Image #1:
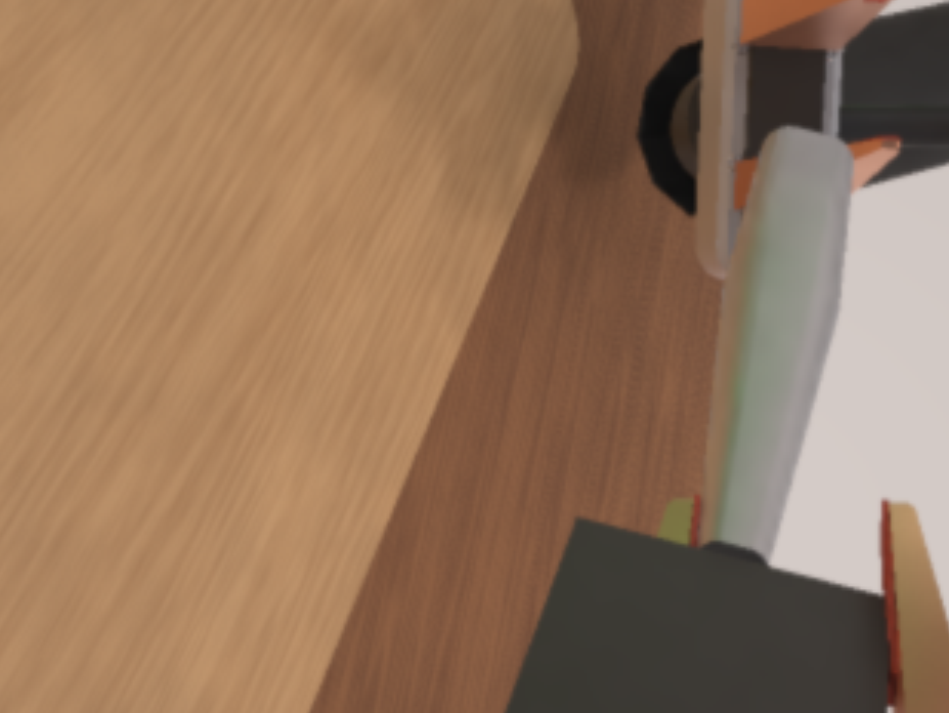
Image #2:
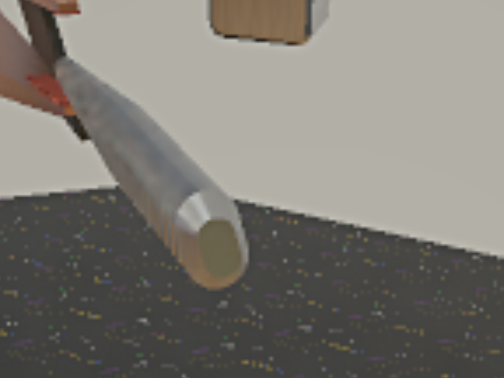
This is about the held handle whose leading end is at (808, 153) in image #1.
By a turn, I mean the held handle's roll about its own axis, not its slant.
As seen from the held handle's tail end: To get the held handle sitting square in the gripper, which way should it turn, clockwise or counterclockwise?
counterclockwise

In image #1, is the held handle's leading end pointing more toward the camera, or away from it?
away

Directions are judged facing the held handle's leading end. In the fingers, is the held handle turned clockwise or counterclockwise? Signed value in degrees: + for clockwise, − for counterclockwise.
-14

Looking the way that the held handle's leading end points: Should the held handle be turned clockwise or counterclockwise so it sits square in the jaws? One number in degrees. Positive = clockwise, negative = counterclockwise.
-14
